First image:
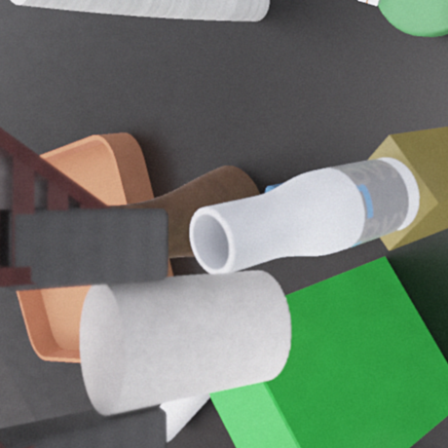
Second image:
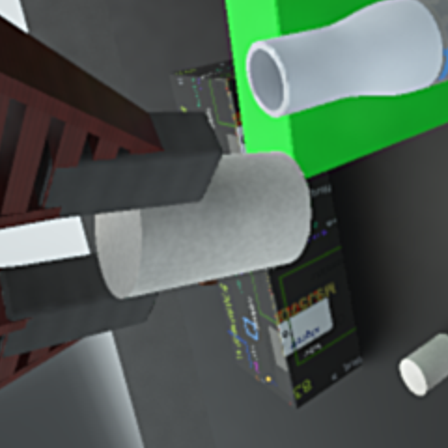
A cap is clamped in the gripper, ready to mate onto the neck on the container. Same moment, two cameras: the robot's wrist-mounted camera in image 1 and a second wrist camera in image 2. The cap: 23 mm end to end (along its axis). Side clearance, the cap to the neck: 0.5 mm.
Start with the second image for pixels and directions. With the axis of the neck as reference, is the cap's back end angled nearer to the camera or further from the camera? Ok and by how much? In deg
Nearer, 4.1°
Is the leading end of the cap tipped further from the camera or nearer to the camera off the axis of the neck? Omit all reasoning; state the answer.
Further
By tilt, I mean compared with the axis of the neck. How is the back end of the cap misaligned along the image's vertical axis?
Tilted up
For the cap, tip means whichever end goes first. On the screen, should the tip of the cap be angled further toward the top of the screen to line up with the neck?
Yes
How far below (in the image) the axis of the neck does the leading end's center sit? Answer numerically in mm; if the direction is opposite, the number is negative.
20
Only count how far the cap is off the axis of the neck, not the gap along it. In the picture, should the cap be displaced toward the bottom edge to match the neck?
No
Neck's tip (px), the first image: (210, 242)
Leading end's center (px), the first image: (262, 324)
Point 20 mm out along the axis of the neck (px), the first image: (95, 273)
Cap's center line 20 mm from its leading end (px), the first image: (129, 343)
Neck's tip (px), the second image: (266, 80)
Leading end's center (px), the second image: (281, 206)
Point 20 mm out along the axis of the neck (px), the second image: (133, 113)
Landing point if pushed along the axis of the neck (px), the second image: (302, 197)
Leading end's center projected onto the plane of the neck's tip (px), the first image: (280, 316)
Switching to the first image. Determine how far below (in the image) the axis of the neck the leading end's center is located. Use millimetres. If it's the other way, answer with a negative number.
16
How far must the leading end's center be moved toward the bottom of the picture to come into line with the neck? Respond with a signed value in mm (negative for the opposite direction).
-16
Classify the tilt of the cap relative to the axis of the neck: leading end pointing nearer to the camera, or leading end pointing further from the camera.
Nearer
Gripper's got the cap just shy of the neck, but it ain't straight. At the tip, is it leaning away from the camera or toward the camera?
Toward
